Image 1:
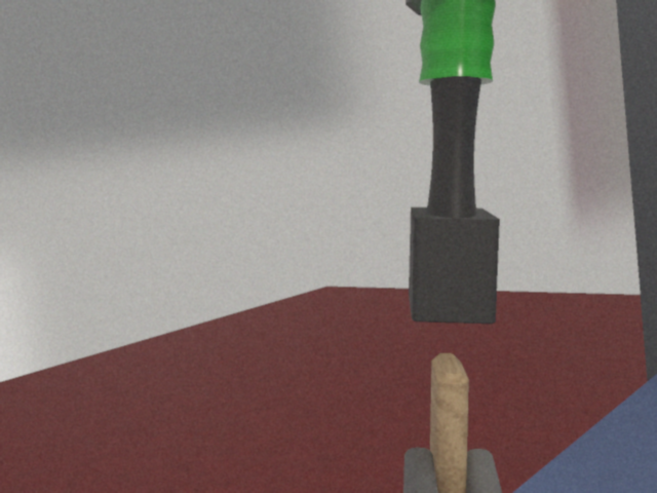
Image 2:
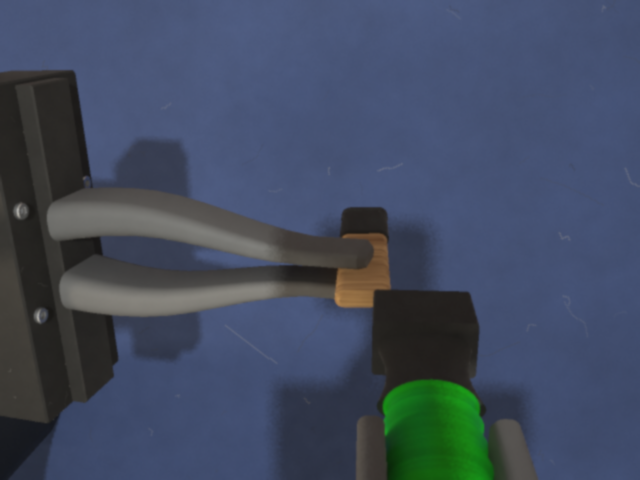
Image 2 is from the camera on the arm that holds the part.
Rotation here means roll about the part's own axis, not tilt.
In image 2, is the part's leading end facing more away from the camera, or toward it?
away
